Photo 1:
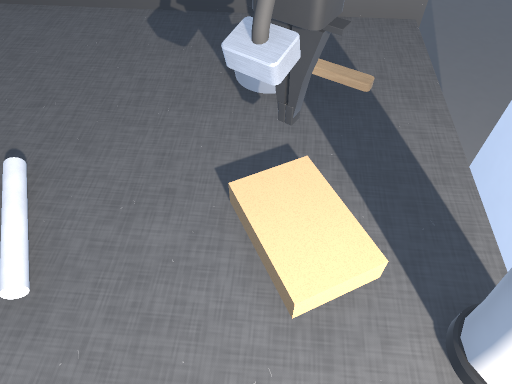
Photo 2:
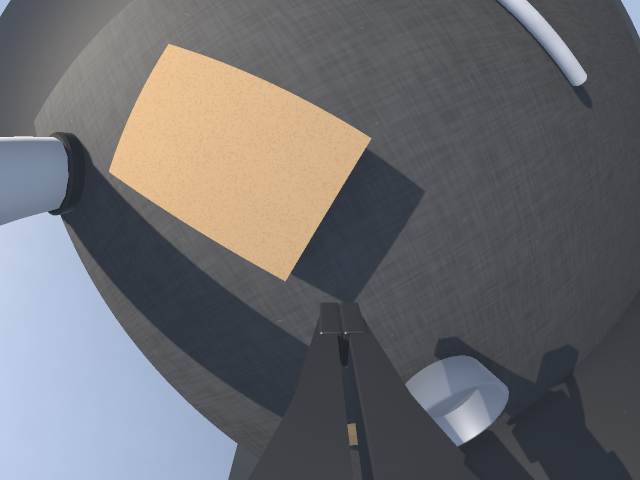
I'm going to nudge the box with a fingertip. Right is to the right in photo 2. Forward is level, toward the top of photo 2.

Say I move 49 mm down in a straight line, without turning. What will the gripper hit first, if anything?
Nothing
